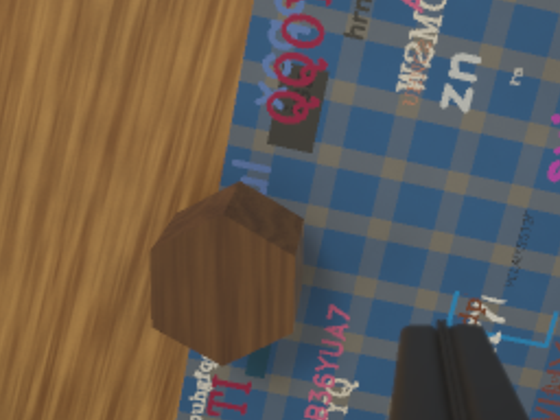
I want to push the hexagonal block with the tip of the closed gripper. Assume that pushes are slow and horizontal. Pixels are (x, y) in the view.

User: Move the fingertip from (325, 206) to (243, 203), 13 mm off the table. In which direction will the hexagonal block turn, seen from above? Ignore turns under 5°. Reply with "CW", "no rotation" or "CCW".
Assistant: CCW
